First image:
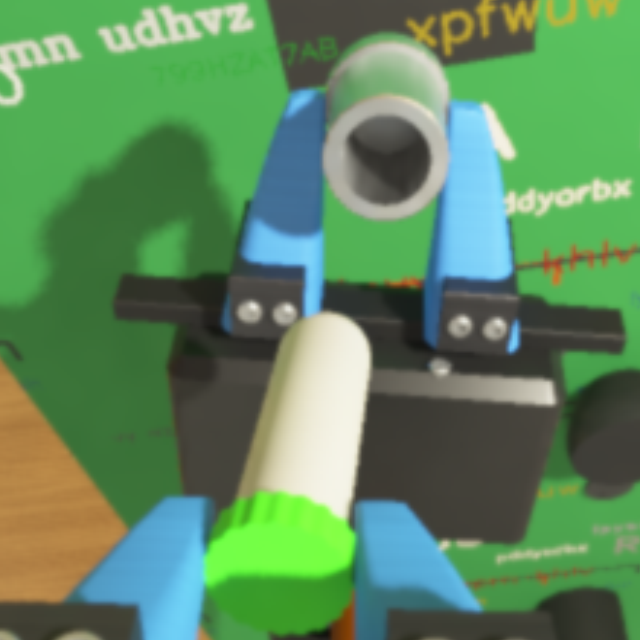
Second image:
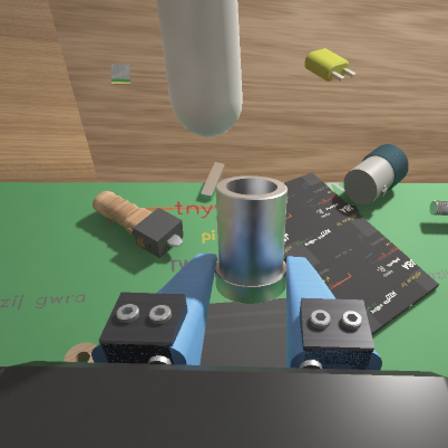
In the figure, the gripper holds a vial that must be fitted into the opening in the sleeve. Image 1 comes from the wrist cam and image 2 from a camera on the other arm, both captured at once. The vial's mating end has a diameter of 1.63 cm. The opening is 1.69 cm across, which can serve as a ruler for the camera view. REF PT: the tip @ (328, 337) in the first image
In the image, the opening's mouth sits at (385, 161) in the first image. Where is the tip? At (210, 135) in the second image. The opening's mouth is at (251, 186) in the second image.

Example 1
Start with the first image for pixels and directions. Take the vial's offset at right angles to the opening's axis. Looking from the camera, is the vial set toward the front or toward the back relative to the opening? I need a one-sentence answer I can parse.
It is set toward the back.
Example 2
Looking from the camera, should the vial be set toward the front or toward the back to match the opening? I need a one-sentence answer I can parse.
It should be set toward the front.
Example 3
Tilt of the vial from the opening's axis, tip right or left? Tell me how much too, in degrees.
3° right
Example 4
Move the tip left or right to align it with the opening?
Right
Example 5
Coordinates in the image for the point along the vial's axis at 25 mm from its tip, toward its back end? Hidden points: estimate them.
(313, 410)
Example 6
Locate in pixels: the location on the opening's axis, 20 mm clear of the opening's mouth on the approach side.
(384, 203)
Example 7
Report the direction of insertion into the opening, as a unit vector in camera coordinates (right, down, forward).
[0.02, -0.63, 0.78]
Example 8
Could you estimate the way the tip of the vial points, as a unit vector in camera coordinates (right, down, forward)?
[0.07, -0.62, 0.78]
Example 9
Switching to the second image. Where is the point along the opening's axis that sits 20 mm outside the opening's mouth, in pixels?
(252, 121)
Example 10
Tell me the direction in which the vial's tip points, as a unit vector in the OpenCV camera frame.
[0.00, 0.87, 0.49]
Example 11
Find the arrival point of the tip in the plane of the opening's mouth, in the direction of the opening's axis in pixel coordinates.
(214, 216)
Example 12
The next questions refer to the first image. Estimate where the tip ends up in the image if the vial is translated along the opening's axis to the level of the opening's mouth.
(334, 286)
